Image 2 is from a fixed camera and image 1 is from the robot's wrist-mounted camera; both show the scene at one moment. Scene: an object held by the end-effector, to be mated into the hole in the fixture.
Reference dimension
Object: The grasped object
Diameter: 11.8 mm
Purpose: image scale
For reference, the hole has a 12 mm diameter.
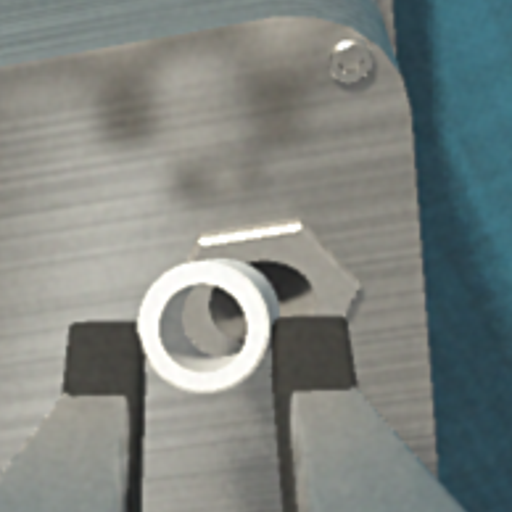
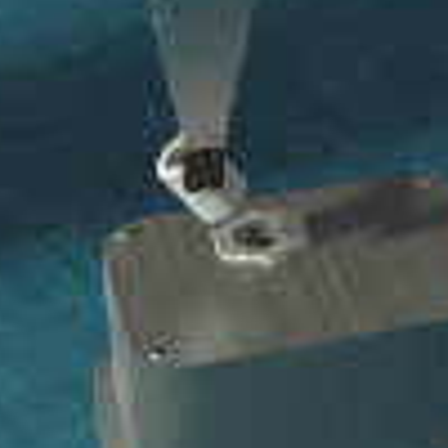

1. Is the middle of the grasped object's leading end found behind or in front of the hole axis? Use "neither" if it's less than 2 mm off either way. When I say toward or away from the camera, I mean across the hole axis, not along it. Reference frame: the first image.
in front
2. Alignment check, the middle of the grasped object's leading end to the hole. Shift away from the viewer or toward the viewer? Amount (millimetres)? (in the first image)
away, 7.3 mm
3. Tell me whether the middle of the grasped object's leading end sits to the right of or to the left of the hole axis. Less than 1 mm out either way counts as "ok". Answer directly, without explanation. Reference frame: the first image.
left
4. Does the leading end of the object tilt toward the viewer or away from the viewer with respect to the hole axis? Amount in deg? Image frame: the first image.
away, 34°
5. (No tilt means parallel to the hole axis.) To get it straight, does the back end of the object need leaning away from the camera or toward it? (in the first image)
Away from the camera
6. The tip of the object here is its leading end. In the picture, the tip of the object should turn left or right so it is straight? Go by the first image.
left
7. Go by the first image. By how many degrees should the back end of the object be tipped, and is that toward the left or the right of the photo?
6°, toward the right.
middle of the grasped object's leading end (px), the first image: x=221, y=317
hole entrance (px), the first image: x=262, y=304
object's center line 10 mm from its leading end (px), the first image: x=209, y=324
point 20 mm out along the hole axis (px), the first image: x=272, y=424
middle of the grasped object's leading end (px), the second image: x=223, y=199
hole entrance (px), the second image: x=260, y=234
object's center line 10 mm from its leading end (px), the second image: x=194, y=168
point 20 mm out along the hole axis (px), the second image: x=254, y=148
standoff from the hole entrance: 11.6 mm
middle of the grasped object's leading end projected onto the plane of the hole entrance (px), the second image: x=227, y=249
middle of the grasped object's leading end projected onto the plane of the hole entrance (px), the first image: x=219, y=253
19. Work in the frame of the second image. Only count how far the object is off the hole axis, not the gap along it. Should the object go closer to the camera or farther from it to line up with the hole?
Farther
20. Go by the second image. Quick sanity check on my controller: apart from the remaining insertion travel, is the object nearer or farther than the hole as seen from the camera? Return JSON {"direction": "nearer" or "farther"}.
{"direction": "nearer"}
